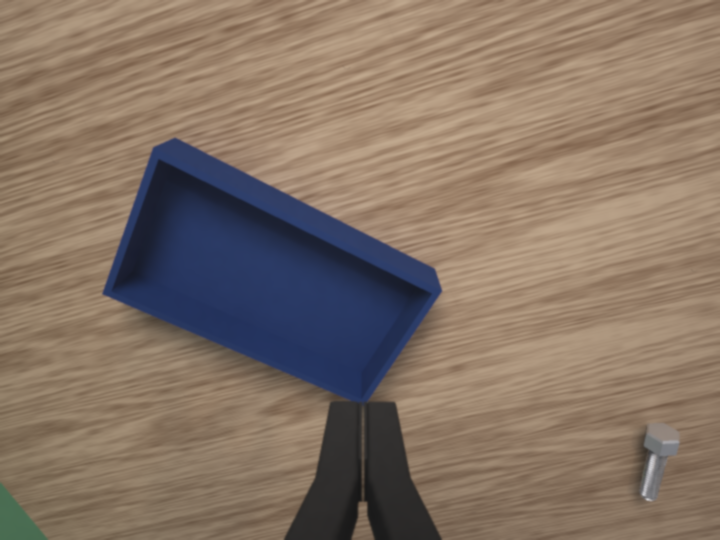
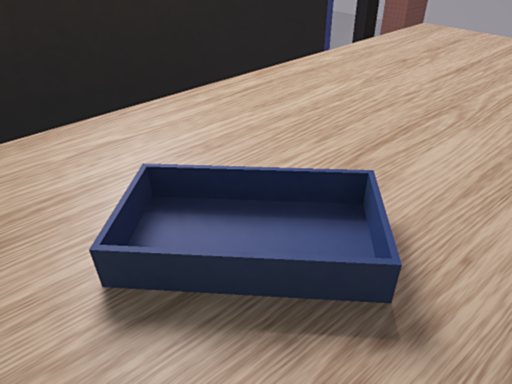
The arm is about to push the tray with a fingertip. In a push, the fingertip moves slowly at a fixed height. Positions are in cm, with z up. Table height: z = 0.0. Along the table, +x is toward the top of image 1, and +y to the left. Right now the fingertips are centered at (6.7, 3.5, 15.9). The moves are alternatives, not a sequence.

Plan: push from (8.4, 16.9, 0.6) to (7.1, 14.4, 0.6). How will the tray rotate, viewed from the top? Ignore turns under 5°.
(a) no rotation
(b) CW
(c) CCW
a

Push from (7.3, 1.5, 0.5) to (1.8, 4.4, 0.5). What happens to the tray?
It slides, and turns clockwise by about 30° (seen from above).

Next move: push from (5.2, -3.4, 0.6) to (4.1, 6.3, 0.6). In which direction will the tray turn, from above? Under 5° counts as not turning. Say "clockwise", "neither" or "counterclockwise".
clockwise

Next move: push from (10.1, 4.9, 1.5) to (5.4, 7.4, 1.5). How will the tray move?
It slides along with almost no turn.

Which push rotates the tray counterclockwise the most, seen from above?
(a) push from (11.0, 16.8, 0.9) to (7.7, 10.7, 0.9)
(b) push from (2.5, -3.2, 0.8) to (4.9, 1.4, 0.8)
(b)

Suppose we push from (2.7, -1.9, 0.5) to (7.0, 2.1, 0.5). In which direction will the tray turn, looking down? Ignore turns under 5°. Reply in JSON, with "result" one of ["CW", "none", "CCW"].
{"result": "CCW"}

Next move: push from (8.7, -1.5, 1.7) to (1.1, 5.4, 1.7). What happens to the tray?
It slides, and turns clockwise by about 35° (seen from above).

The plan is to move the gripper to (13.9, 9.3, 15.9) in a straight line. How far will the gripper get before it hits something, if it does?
All the way

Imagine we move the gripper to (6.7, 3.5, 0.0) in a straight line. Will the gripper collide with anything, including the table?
Yes.
